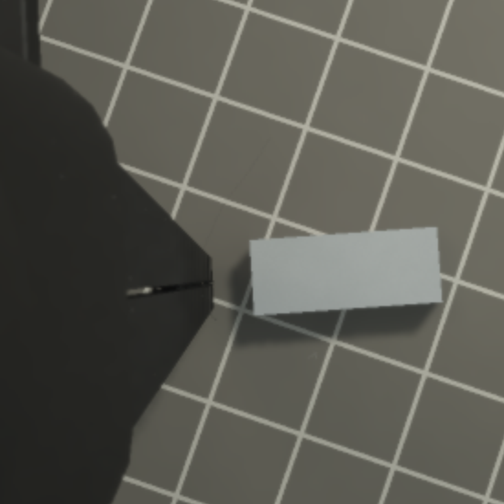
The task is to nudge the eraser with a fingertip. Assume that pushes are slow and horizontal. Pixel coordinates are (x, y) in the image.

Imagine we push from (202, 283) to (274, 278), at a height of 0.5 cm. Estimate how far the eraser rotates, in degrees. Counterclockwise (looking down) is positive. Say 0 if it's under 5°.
0
